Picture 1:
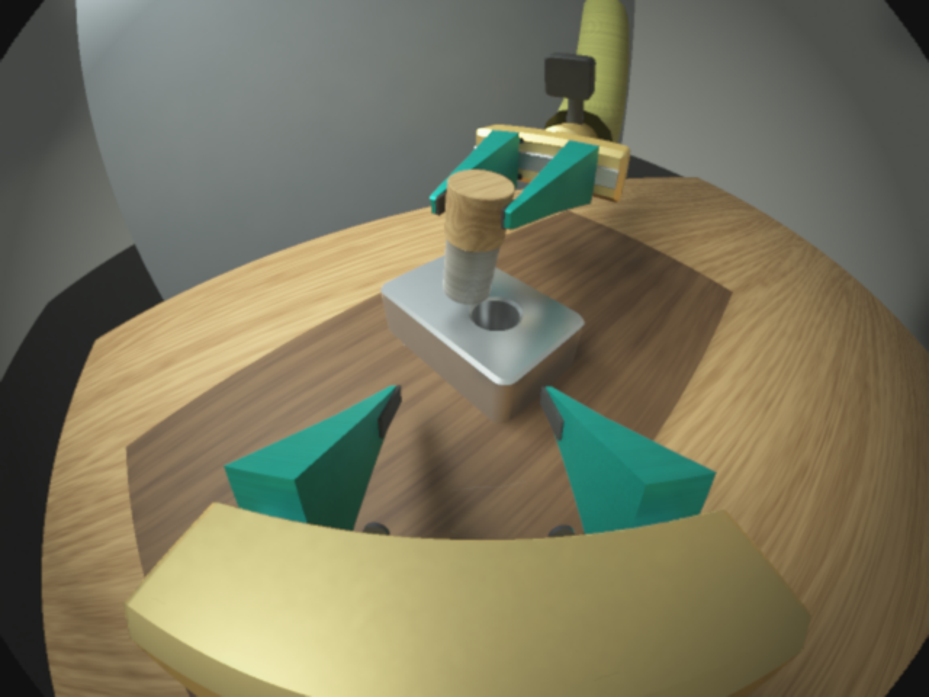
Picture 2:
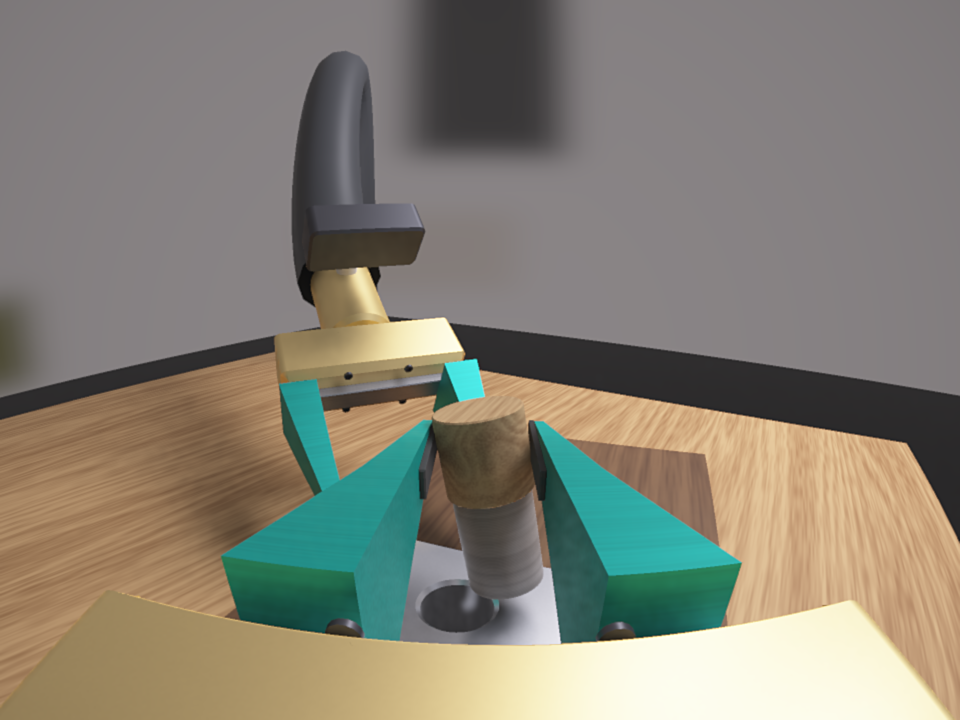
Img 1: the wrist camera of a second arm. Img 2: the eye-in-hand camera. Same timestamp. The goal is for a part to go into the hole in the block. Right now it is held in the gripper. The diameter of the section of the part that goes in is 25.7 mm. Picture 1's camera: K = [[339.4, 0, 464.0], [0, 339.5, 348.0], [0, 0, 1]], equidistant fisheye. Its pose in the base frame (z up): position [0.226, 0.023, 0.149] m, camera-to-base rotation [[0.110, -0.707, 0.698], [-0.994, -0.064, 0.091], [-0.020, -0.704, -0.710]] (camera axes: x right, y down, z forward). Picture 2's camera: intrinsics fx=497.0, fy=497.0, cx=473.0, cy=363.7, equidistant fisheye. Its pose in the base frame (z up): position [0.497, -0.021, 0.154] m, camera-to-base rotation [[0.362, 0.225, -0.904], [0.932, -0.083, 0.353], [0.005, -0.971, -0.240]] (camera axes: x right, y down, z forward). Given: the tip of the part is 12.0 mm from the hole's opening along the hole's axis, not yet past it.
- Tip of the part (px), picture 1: [466, 287]
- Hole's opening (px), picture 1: [495, 312]
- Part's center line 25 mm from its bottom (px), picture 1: [472, 250]
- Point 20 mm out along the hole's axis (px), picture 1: [497, 282]
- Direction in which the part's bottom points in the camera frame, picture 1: [-0.10, 0.59, 0.80]
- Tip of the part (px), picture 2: [506, 577]
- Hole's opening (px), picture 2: [457, 604]
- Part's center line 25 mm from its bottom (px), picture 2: [495, 514]
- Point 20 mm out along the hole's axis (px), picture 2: [456, 560]
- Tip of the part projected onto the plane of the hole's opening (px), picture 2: [505, 602]
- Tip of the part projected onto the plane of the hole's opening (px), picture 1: [467, 305]
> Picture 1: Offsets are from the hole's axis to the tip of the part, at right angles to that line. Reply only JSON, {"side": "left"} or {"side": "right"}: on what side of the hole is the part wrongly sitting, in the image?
{"side": "left"}
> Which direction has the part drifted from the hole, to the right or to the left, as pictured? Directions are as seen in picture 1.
It has drifted to the left.
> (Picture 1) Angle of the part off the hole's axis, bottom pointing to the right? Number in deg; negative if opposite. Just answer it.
-7
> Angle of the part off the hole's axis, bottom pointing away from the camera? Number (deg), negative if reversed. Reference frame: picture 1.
8
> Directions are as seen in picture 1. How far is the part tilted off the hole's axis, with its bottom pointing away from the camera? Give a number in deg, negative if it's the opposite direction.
8
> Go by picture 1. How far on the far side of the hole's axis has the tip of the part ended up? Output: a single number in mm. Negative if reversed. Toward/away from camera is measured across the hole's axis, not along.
6.3
